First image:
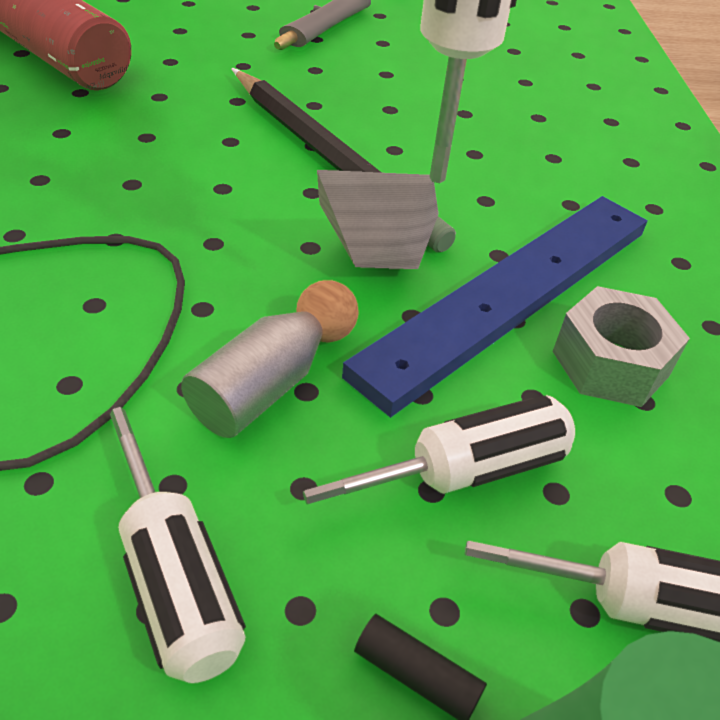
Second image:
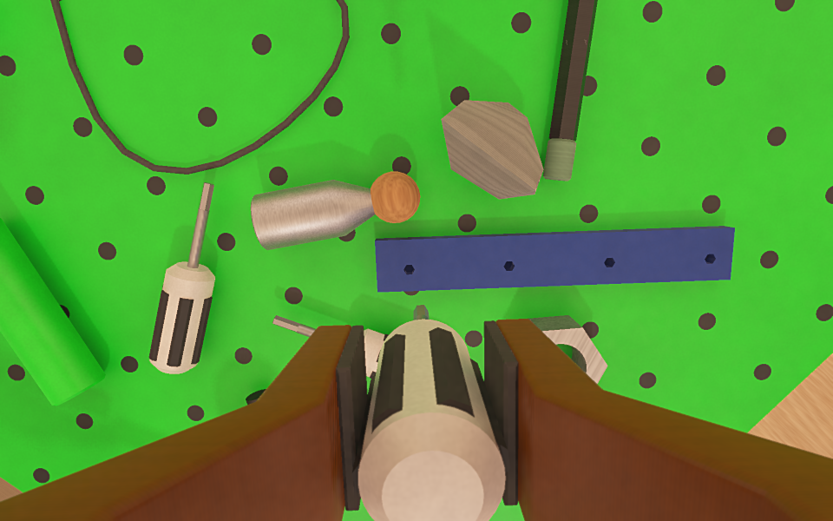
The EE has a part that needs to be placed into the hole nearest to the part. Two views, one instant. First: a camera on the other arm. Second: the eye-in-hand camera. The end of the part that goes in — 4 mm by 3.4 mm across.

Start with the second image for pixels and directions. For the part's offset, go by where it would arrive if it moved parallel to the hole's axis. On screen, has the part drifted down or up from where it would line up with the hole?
Up

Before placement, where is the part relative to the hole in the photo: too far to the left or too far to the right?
It's too far to the right.

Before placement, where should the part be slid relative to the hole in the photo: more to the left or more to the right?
It should be slid more to the left.

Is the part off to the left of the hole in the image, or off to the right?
It's off to the right.
